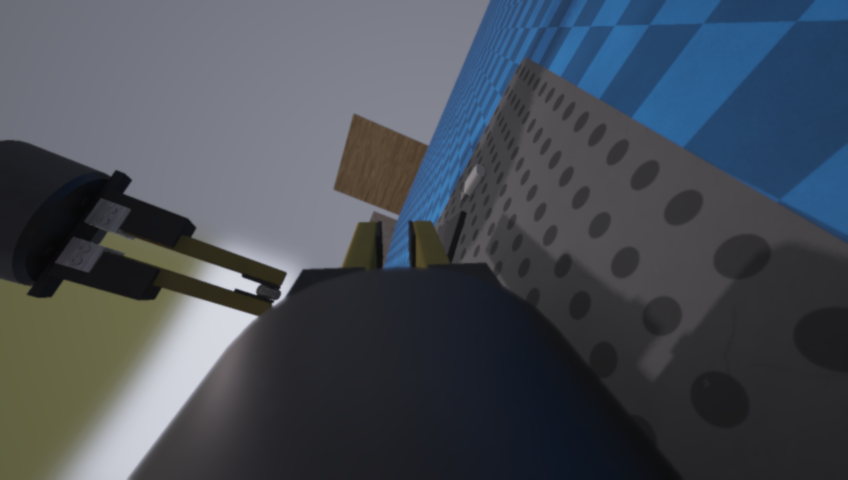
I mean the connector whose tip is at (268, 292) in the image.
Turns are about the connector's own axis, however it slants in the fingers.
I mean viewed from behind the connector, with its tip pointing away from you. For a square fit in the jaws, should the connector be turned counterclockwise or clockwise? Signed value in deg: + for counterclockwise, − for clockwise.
1

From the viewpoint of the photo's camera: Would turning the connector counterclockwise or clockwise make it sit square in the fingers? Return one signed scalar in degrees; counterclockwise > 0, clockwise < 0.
-1

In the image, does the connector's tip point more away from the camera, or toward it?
toward
